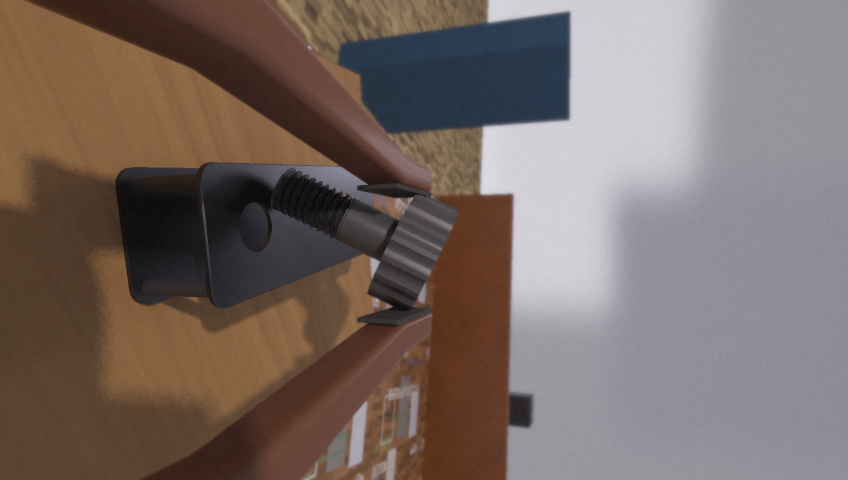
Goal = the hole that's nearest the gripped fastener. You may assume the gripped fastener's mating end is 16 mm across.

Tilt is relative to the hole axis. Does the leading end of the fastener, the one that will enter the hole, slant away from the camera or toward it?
toward
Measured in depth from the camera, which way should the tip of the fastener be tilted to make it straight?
Away from the camera
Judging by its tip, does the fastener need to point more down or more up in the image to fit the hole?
down
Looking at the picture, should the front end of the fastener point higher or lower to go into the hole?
lower
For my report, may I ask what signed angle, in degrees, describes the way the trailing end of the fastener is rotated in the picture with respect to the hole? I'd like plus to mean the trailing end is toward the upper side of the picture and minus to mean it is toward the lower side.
-27.8°
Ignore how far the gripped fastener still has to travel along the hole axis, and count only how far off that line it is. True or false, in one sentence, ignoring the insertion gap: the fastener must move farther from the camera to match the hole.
False, it must not move farther from the camera.
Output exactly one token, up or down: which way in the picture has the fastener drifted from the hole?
up
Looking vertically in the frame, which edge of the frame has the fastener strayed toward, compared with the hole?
The top edge
